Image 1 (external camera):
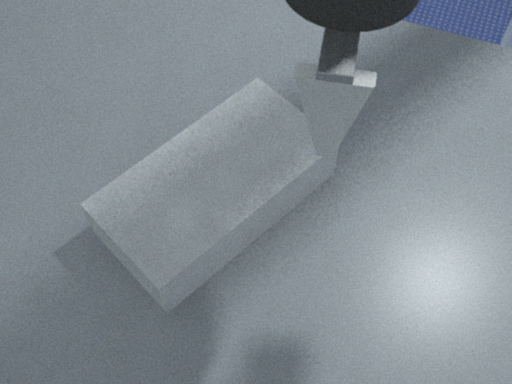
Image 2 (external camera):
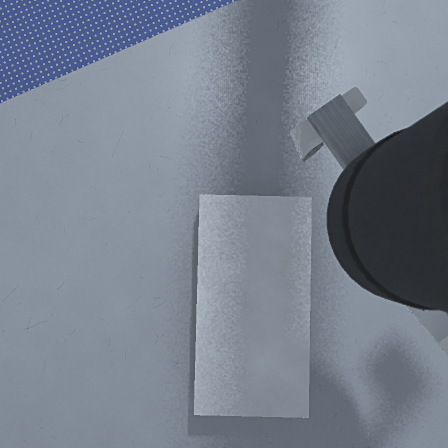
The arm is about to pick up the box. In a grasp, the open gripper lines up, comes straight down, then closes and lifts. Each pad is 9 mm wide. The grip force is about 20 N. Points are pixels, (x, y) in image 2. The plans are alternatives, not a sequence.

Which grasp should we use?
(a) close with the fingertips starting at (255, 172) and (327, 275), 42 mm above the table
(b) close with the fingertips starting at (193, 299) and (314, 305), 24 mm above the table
(b)

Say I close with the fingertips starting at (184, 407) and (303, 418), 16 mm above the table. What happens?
A finger catches its edge, and pushes it aside.

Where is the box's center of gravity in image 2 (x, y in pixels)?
(251, 301)

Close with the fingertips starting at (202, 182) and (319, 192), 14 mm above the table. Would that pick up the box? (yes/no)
no

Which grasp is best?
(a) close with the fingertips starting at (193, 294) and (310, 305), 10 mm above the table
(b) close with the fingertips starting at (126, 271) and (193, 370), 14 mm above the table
(a)

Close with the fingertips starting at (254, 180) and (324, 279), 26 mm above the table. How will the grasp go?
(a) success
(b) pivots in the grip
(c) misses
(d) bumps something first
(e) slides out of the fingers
e
